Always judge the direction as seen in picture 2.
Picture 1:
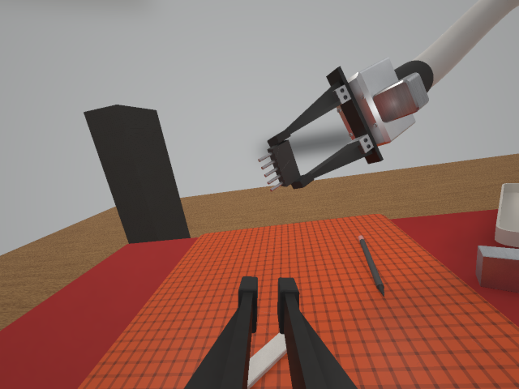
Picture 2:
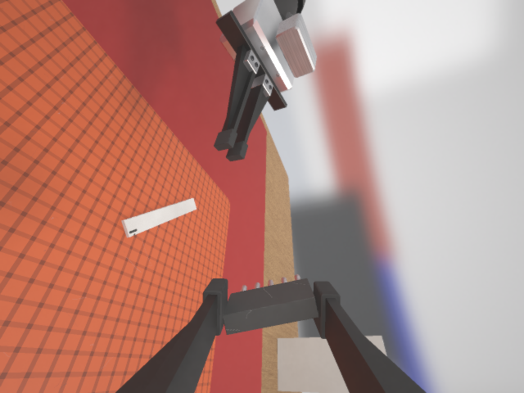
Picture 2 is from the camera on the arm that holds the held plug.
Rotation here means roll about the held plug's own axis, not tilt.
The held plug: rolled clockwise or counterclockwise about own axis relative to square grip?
counterclockwise
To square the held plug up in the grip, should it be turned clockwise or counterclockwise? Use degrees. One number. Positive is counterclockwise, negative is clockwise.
-14
